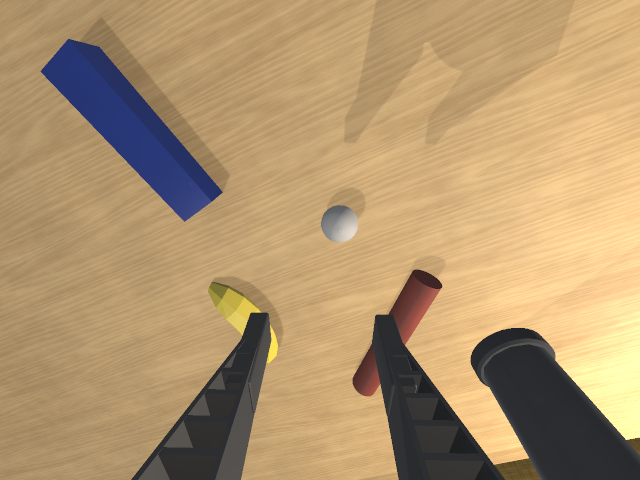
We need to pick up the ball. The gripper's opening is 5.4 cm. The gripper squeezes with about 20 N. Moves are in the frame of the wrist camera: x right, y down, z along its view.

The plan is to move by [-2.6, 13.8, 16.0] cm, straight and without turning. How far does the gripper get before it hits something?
All the way
